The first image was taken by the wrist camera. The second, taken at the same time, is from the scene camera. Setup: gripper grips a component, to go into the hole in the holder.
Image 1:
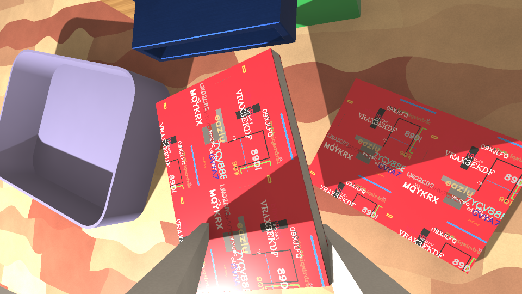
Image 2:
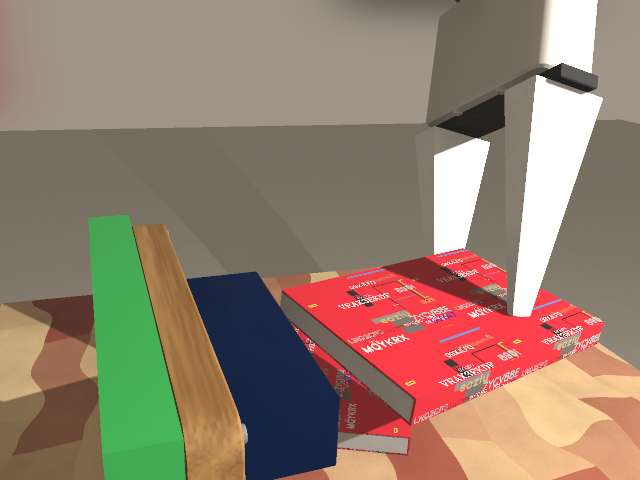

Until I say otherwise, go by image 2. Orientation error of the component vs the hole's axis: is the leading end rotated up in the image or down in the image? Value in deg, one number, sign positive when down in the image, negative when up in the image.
7

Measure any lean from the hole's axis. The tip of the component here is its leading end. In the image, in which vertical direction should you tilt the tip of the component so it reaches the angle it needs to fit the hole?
Up

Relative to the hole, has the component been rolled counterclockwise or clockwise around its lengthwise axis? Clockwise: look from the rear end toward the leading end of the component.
counterclockwise

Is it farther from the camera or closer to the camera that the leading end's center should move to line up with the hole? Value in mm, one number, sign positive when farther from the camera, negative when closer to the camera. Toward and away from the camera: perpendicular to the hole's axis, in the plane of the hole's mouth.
-2.8

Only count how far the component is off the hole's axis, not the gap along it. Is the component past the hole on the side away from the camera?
Yes

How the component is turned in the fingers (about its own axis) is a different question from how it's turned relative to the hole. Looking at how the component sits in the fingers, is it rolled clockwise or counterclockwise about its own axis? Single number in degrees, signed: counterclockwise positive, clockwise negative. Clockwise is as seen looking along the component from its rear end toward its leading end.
30

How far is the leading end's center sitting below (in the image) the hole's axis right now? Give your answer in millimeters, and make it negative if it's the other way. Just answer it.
2.0

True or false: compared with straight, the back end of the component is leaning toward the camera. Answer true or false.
false

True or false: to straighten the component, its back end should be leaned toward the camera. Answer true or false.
true

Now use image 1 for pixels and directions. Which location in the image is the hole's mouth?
(209, 45)

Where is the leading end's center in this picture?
(212, 81)

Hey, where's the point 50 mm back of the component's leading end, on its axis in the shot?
(231, 171)

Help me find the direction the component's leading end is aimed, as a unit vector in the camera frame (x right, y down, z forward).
[-0.22, -0.96, 0.16]

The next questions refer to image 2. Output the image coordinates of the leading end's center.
(338, 350)

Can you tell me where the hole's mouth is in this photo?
(290, 352)

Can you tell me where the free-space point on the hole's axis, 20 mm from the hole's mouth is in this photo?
(344, 343)

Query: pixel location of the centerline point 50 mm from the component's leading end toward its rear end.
(437, 319)

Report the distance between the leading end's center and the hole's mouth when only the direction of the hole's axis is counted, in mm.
18.5 mm

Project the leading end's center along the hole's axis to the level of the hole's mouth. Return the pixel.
(289, 358)

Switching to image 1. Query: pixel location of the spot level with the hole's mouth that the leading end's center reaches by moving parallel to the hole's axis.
(214, 47)

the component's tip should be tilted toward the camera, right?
yes

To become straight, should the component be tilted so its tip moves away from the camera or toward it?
It should be tilted so its tip moves toward the camera.
